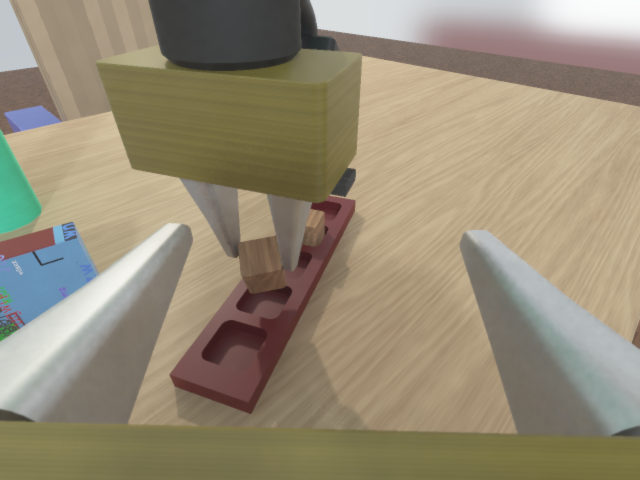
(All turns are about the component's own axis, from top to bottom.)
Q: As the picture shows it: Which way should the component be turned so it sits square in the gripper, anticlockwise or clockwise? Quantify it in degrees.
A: Clockwise, 29.3 deg
